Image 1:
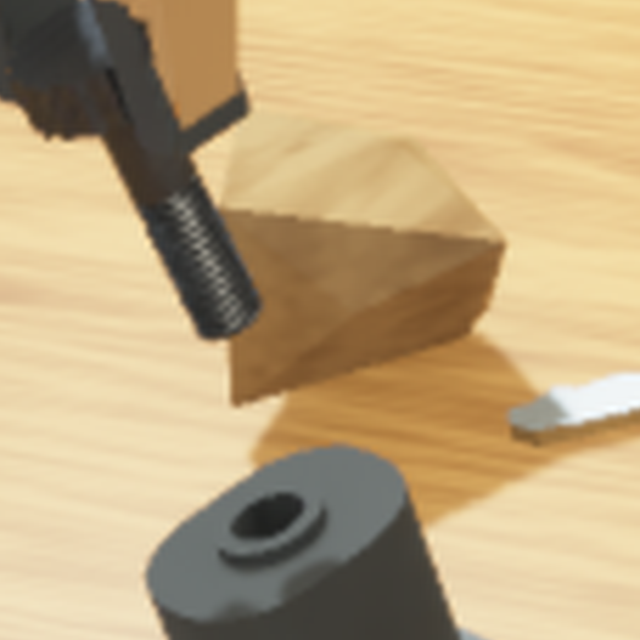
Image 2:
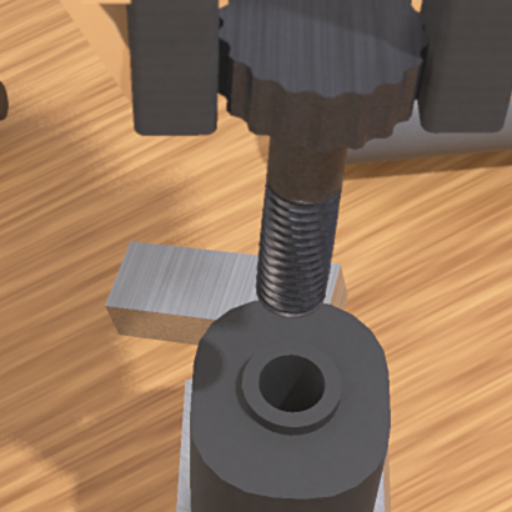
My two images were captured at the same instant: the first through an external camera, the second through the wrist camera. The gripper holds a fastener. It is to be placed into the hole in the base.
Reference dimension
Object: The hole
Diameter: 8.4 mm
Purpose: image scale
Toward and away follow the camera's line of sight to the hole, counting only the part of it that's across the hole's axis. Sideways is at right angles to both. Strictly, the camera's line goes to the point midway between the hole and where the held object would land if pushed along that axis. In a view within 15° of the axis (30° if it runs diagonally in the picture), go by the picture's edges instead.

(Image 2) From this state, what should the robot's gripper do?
Swing the fastener's back end 4.6 degrees toward the camera, pivoting on its tip. Shift the fastener 1 mm right and 3 mm away from the camera. Then slide it straight in.
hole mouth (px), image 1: (267, 517)
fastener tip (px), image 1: (230, 319)
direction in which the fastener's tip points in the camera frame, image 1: [0.32, 0.87, 0.38]
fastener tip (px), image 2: (290, 292)
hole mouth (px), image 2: (291, 383)
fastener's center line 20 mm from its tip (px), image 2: (306, 162)
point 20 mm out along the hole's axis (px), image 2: (301, 290)
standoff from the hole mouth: 24 mm
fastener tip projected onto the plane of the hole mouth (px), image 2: (279, 405)
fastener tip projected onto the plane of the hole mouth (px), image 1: (298, 504)
